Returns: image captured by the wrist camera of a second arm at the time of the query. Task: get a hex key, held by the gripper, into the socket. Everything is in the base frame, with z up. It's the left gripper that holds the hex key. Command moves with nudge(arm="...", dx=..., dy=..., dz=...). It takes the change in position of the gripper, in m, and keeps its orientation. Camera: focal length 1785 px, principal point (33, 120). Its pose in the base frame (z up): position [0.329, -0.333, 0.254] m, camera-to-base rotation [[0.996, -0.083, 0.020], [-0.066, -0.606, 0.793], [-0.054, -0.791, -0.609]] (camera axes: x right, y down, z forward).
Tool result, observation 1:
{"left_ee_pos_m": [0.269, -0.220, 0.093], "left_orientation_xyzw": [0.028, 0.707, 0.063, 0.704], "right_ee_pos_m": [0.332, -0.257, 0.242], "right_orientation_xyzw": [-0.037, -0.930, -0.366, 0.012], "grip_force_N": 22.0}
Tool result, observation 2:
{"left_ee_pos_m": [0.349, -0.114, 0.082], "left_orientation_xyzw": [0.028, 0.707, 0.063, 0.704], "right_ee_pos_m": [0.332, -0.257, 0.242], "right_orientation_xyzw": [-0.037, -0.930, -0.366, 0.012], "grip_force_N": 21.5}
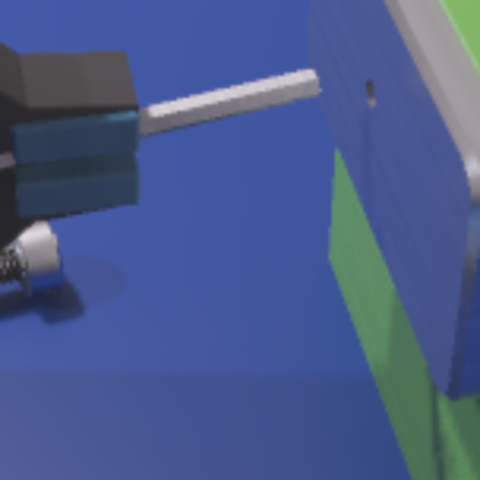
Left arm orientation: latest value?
[0.028, 0.707, 0.063, 0.704]
